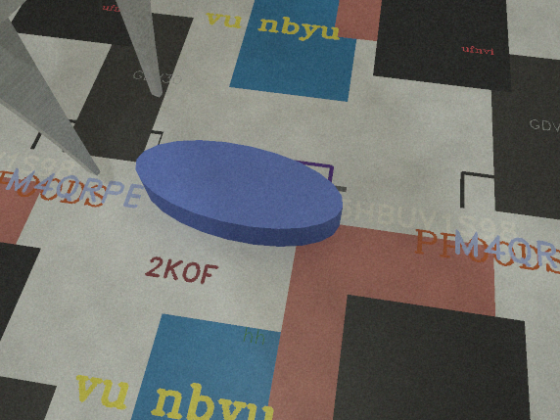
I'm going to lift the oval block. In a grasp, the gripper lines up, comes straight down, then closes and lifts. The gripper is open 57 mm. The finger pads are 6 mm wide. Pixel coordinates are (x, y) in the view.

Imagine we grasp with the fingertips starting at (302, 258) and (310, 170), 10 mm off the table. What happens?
It's held firmly, and lifts cleanly.
